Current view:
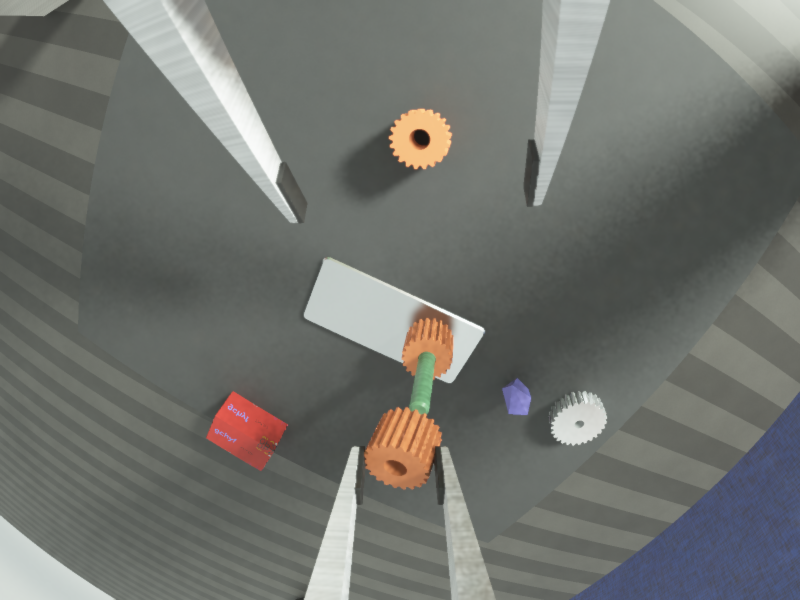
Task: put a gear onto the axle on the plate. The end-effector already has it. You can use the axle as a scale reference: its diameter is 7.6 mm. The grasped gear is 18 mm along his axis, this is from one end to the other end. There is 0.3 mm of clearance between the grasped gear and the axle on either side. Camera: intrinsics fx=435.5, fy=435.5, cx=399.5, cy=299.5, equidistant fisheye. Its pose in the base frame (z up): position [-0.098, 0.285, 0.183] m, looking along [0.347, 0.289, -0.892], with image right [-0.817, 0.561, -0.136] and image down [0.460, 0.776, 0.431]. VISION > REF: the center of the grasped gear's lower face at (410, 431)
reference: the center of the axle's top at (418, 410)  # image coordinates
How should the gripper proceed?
Tilt the gear's rear end 9 degrees right and 5 degrees towards the camera, pivoting on its leading end. Shift the gear 1.8 mm right. Then guide it straight on.

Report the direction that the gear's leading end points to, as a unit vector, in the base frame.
[-0.17, 0.04, -0.98]

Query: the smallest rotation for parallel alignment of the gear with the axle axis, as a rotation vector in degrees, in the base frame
[-2, -10, 0]
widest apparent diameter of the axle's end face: 15 px
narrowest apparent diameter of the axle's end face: 11 px
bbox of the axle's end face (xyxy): [411, 405, 426, 416]
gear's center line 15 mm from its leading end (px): (397, 461)
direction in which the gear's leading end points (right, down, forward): [0.30, -0.47, 0.83]
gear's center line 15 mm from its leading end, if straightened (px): (405, 461)
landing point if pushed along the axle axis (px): (414, 410)
